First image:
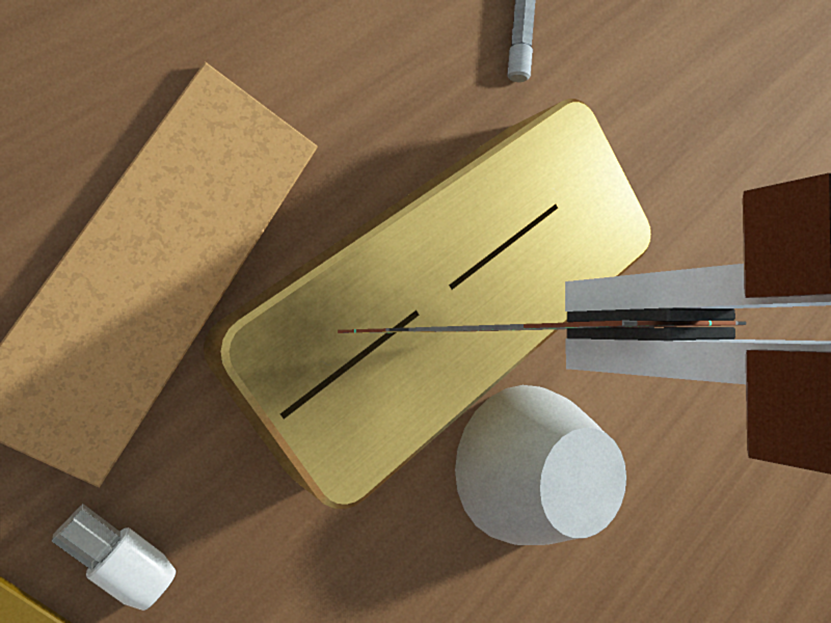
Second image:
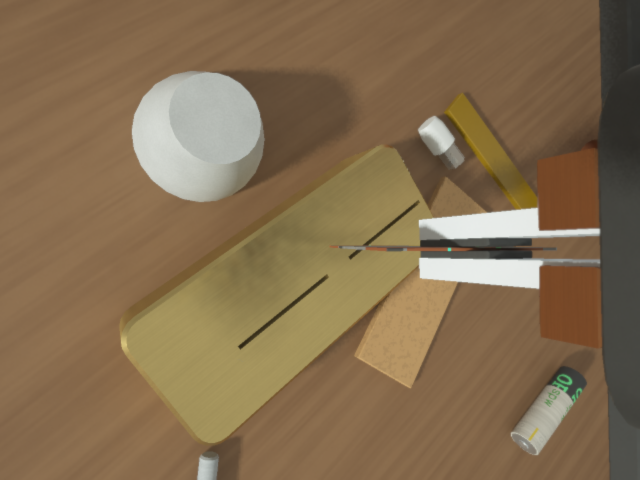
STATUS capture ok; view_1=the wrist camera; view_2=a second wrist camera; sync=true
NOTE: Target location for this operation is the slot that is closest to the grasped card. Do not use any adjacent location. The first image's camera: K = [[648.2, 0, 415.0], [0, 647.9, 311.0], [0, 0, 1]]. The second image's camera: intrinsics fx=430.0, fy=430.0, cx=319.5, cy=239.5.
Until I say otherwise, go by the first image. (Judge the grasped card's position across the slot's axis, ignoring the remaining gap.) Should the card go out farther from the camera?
No

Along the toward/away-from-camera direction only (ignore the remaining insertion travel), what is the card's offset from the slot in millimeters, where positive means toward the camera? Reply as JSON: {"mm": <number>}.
{"mm": -11.8}

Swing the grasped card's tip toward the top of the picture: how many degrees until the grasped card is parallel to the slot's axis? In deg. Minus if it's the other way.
2

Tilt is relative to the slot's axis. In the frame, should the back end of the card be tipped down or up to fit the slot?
down

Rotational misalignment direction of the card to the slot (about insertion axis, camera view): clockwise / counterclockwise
clockwise

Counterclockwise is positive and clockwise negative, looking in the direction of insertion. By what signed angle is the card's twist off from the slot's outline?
-35°

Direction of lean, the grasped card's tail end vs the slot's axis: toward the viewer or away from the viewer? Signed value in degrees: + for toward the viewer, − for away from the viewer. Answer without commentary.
-16

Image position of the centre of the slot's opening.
[353, 361]

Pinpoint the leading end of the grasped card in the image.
[411, 330]

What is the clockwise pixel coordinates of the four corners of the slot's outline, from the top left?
[280, 413], [415, 310], [419, 315], [284, 419]

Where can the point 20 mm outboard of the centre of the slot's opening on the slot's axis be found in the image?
[377, 365]

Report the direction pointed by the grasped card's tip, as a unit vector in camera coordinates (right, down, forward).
[-0.67, 0.04, 0.74]

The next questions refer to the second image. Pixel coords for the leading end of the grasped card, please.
[383, 246]

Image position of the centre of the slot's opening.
[385, 228]

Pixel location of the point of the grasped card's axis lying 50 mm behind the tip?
[424, 247]

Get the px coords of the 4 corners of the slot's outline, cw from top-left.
[348, 256], [418, 199], [419, 203], [350, 259]

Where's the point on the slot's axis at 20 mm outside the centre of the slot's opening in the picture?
[409, 226]

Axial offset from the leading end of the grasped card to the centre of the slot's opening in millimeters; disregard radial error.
15.9 mm

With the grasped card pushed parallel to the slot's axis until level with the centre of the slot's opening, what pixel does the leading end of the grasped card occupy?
[365, 246]

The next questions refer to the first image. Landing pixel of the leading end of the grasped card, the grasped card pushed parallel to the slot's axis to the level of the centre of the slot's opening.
[389, 330]

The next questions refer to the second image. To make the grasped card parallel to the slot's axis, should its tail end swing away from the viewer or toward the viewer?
Away

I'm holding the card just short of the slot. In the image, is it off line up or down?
down

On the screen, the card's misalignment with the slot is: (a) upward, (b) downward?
(b) downward
